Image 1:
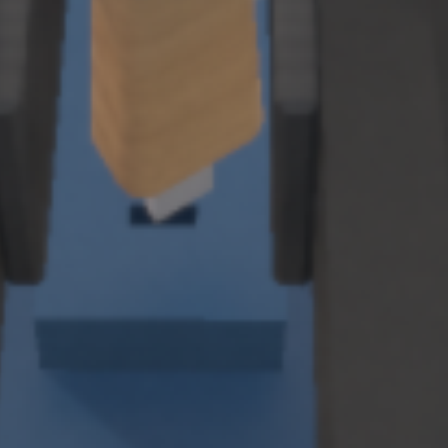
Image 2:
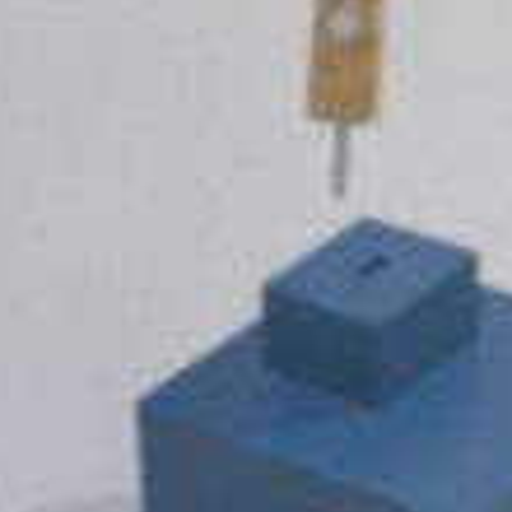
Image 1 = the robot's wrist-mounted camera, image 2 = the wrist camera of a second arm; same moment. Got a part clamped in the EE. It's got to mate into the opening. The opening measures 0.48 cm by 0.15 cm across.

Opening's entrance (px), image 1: (162, 214)
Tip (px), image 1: (180, 198)
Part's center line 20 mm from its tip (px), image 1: (173, 29)
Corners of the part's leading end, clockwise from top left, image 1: (146, 208), (204, 174), (213, 188), (155, 223)
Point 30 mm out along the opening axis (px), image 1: (156, 3)
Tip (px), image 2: (340, 188)
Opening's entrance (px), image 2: (370, 268)
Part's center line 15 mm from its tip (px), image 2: (348, 45)
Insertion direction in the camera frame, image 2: [0.05, 0.86, 0.51]
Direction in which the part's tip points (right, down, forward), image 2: [-0.02, 0.84, 0.54]
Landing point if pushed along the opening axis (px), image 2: (342, 266)
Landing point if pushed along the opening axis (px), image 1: (181, 250)
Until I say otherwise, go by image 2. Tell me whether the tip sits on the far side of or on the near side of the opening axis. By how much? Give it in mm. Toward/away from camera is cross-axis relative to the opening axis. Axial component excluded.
0 mm
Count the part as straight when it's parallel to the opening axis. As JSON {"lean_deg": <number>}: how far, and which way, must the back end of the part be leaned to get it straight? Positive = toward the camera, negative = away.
{"lean_deg": -2}
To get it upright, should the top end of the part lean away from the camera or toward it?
away
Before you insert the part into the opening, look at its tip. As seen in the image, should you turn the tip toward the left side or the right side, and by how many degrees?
The right side, 4 degrees
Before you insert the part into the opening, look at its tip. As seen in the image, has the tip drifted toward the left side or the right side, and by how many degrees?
The left side, 4 degrees
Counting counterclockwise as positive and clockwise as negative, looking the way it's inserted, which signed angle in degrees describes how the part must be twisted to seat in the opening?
-32°
